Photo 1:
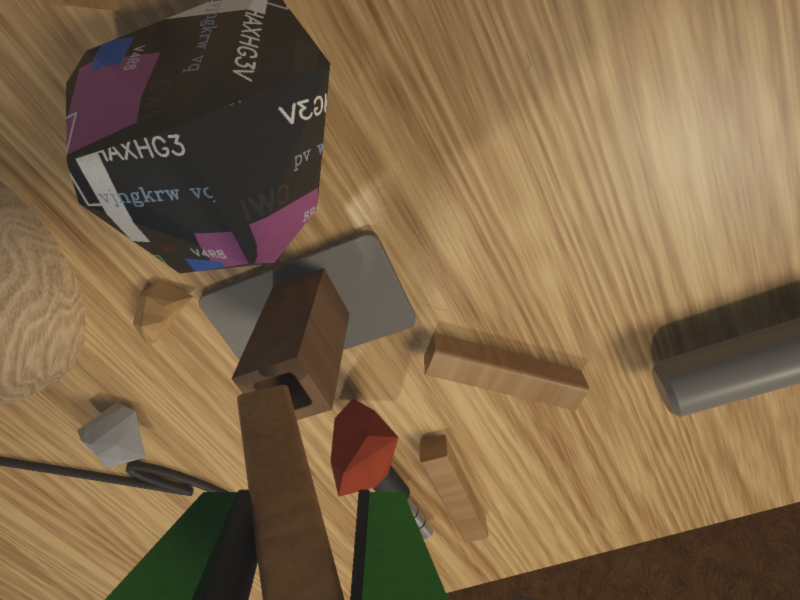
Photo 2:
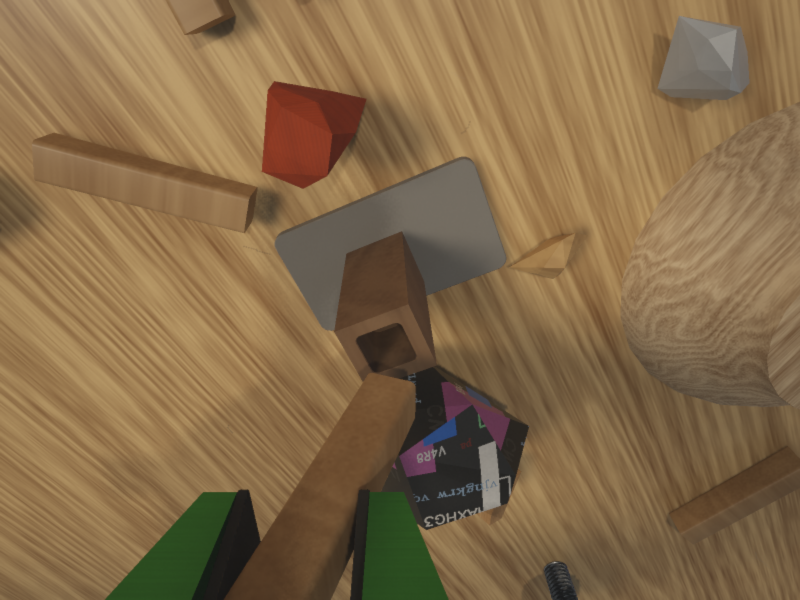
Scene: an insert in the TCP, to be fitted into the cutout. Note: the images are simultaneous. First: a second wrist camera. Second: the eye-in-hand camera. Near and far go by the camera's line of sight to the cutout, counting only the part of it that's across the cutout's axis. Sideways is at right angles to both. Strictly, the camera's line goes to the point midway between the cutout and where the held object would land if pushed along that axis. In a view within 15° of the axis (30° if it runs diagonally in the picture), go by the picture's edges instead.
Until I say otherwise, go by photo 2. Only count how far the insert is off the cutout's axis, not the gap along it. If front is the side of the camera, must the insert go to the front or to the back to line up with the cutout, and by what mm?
To the front, 6 mm.
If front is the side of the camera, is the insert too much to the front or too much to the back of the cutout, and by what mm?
Too much to the back, 6 mm.
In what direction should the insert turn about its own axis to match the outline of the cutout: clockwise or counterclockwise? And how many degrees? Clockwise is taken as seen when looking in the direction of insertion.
counterclockwise, 23°
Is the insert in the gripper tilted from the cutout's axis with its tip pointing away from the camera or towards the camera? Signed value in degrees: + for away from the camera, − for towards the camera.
-1
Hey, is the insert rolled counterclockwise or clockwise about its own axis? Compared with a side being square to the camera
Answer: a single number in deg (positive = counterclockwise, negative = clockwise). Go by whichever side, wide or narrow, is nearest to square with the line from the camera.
22
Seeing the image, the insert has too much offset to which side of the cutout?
The right
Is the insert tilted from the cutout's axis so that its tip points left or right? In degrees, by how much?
right, 21°
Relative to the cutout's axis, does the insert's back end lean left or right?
left
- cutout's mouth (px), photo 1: (282, 394)
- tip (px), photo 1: (265, 408)
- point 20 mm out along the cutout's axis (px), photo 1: (263, 456)
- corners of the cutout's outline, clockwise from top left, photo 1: (250, 384), (291, 371), (313, 404), (274, 416)
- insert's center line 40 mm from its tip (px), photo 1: (296, 562)
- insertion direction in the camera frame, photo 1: [0.02, -0.54, 0.84]
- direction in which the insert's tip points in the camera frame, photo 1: [-0.34, -0.49, 0.81]
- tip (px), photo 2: (391, 396)
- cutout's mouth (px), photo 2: (386, 349)
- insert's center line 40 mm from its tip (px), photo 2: (307, 550)
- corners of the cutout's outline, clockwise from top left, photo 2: (354, 338), (399, 321), (418, 359), (374, 374)
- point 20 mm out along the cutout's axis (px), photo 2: (387, 404)
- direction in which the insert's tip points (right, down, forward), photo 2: [0.34, -0.49, 0.81]
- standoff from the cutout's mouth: 0.011 m
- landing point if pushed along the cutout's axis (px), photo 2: (390, 368)
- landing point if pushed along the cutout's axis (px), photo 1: (276, 377)
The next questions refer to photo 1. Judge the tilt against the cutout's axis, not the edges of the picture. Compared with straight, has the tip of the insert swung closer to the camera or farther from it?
farther
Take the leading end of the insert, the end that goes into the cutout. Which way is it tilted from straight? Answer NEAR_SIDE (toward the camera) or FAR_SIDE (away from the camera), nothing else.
FAR_SIDE
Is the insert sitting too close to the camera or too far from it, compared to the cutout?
Too close
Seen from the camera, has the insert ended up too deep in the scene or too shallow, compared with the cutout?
Too shallow
